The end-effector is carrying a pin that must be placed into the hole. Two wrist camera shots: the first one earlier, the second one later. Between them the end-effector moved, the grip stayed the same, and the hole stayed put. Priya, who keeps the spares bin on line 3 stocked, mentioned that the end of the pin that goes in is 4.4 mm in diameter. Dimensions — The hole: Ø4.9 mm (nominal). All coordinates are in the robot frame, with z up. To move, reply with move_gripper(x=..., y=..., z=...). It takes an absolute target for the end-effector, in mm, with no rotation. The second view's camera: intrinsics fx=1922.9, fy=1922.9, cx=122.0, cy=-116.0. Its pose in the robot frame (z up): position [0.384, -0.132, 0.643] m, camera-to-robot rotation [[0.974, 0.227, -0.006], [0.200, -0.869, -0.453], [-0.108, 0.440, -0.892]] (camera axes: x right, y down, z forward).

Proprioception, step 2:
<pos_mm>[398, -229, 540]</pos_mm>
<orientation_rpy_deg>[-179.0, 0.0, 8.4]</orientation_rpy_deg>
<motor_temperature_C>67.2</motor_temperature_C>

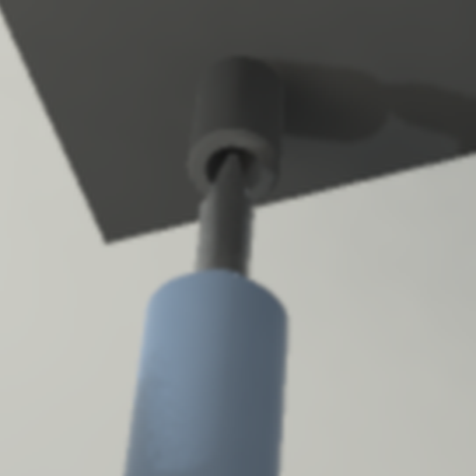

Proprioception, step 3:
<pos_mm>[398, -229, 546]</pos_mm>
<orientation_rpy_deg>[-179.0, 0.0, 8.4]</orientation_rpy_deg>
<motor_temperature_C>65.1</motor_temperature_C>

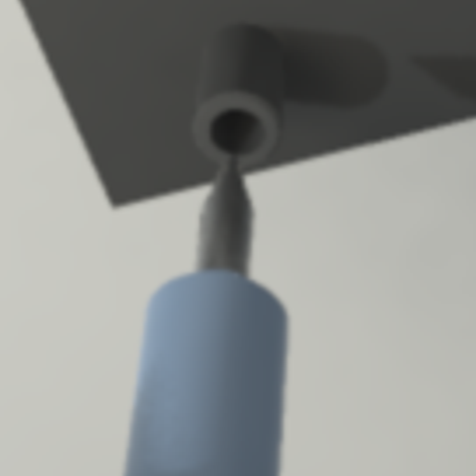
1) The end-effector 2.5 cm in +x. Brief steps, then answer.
Now at [398, -229, 546]
Move by [25, 0, 0]
x: 398 + 25 = 423
y: -229 + 0 = -229
z: 546 + 0 = 546
Final answer: move_gripper(x=423, y=-229, z=546)

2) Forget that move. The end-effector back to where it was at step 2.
move_gripper(x=398, y=-229, z=540)
